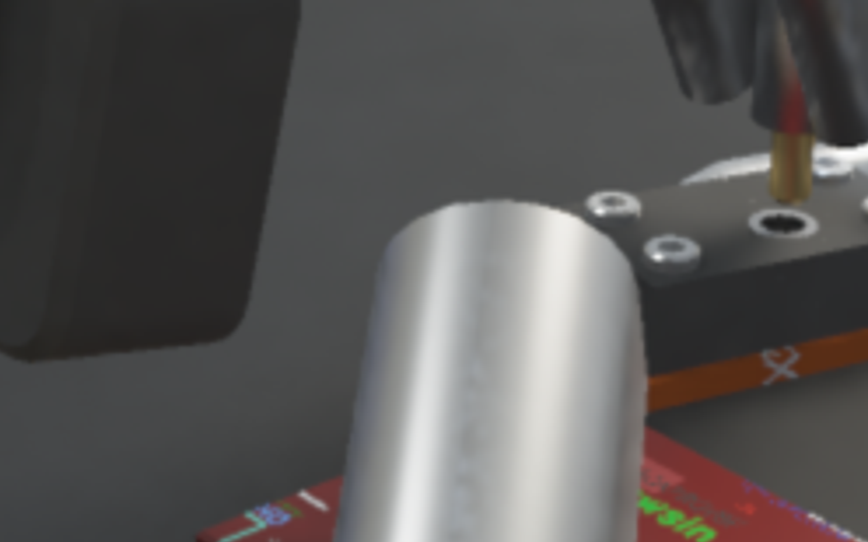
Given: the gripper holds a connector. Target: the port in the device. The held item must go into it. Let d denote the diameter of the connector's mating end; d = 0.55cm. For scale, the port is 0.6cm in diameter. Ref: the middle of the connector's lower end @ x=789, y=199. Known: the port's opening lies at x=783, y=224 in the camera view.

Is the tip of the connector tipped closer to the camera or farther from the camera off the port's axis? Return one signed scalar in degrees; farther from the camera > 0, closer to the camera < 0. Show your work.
If it were straight, the connector would be seen about 67° from end-on
It's seen about 67° from end-on
Its tail end leans 67 - 67 = 0°
Answer: 0

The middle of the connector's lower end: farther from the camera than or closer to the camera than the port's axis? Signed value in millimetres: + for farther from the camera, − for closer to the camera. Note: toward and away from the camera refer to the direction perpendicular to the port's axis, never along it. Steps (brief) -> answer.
Tip at x=789, y=199, port at x=783, y=224
Gap along the axis ≈ 2.8 mm
Pushed straight in, it lands at x=787, y=219
Its miss has a component of 5.1 px farther from the camera
Scale that way ≈ 3.18 px/mm
Offset = 5.1 / 3.18 = 1.6 mm
Answer: +1.6

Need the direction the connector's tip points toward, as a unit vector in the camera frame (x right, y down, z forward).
[-0.08, 0.91, 0.41]

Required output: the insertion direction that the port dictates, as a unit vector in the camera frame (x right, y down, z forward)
[-0.07, 0.90, 0.43]

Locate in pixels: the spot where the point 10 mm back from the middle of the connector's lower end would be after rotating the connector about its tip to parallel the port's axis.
x=794, y=126
